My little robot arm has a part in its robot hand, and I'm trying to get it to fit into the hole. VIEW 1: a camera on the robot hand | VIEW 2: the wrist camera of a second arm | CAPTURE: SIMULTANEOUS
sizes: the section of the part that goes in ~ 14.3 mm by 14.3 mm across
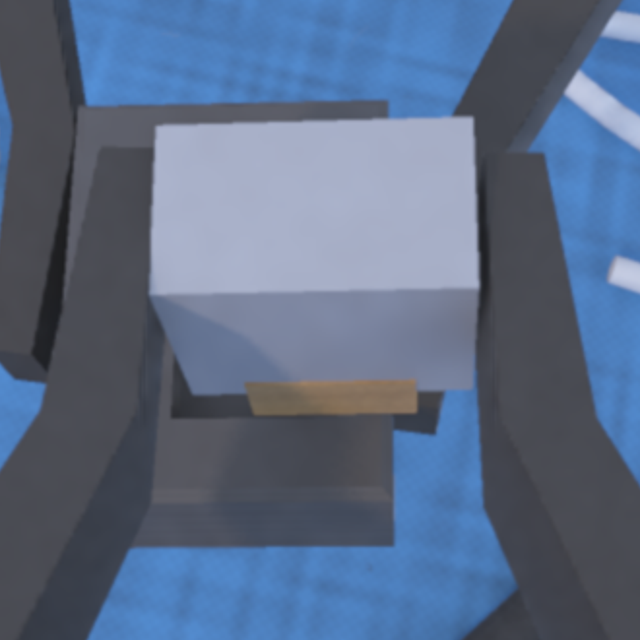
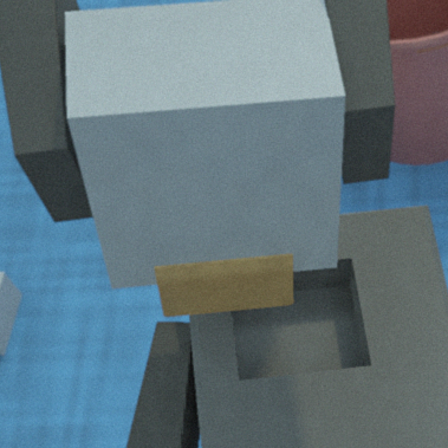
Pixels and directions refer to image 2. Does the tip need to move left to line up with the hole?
No
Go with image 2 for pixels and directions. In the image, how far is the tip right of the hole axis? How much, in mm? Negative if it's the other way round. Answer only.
-8.1
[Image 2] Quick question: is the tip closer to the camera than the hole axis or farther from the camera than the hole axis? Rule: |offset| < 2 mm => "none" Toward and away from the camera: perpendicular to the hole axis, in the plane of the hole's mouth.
Farther
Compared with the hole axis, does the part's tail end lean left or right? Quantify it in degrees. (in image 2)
Right, 0.7 deg
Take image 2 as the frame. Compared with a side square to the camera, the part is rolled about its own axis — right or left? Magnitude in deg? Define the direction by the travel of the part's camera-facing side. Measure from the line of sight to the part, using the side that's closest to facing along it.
Right, 0.5 deg
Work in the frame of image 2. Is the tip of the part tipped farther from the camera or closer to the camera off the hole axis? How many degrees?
Closer, 3.0 deg
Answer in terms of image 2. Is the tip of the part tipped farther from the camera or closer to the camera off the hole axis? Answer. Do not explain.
Closer
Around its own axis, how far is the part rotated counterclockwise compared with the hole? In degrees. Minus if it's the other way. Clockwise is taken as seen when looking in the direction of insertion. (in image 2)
0.0
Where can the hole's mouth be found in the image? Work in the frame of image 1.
(255, 340)
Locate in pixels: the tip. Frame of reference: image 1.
(335, 340)
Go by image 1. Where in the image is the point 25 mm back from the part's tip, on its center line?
(317, 227)
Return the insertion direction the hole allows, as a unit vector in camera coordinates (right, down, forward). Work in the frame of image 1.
[0.05, 0.41, 0.91]
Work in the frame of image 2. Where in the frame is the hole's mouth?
(297, 317)
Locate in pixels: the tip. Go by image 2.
(223, 263)
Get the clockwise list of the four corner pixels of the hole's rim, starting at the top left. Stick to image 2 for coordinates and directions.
(226, 271), (351, 257), (371, 365), (239, 380)
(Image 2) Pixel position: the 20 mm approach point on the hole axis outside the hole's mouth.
(294, 209)
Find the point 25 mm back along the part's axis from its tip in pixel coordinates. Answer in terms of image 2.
(205, 90)
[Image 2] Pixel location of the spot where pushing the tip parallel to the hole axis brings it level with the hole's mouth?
(228, 301)
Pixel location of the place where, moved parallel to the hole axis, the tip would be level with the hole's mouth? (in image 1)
(339, 372)
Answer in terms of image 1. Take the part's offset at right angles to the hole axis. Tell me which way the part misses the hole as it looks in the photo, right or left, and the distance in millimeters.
Right, 7.3 millimeters
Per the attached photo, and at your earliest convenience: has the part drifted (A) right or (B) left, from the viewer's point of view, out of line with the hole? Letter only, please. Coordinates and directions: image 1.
A
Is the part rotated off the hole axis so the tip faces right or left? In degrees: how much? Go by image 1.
Right, 1.4 deg
